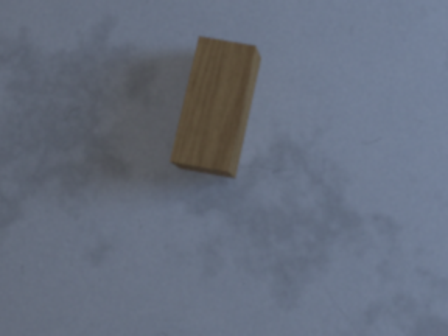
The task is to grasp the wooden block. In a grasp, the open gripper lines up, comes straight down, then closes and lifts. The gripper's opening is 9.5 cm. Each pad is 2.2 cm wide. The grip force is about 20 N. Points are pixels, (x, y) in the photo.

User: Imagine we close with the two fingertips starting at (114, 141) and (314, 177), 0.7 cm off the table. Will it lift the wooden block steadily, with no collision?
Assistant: Yes
